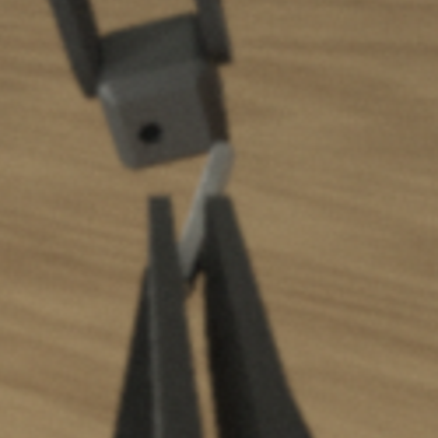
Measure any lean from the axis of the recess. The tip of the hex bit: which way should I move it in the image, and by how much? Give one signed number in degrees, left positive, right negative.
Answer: 11.5°
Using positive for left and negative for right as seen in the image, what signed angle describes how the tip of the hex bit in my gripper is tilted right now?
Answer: -11.5°
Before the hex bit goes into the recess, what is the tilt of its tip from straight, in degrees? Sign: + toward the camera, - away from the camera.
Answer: -7.8°
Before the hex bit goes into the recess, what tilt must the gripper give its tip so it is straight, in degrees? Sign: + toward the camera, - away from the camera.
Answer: +7.8°
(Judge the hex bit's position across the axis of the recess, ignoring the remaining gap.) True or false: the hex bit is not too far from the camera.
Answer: False
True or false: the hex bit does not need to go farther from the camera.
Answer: True
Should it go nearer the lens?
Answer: Yes
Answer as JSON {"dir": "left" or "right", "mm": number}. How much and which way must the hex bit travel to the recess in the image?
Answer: {"dir": "left", "mm": 9.2}
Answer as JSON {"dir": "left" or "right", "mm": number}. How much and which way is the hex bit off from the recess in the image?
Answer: {"dir": "right", "mm": 9.2}
